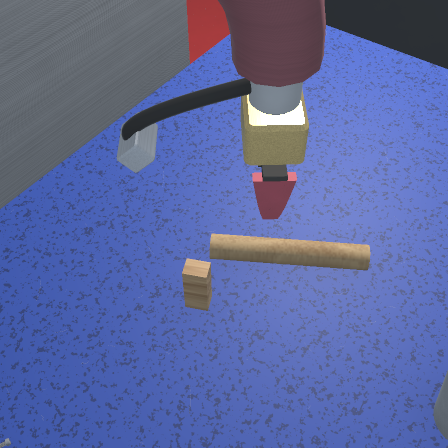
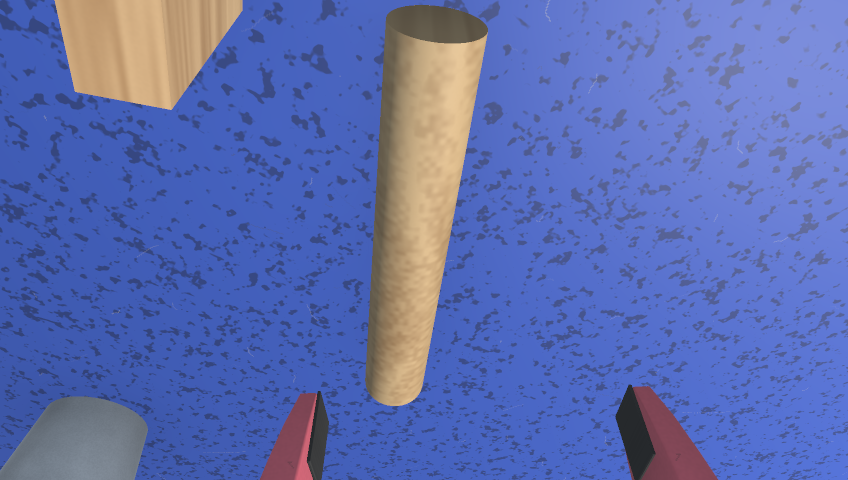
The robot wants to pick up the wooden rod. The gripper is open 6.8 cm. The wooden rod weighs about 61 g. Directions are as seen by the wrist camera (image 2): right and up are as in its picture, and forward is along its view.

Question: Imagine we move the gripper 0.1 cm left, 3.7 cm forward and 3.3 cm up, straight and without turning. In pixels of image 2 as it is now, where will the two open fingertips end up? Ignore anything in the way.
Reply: (346, 259) and (573, 254)

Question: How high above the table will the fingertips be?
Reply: 4.5 cm

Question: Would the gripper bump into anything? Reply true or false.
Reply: false
